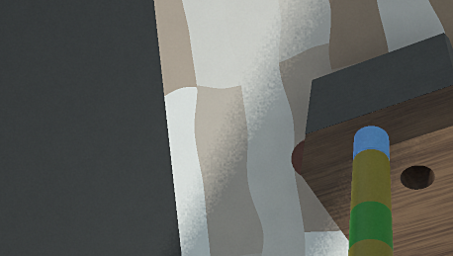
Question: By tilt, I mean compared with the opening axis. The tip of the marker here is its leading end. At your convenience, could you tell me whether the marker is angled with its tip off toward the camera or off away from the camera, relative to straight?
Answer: Away

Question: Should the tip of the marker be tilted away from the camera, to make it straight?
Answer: No

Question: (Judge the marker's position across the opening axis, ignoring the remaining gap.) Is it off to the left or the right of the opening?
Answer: left

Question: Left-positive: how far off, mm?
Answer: 17 mm

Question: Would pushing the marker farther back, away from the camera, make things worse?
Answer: No

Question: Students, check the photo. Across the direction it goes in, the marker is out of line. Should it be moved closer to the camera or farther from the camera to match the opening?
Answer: Farther
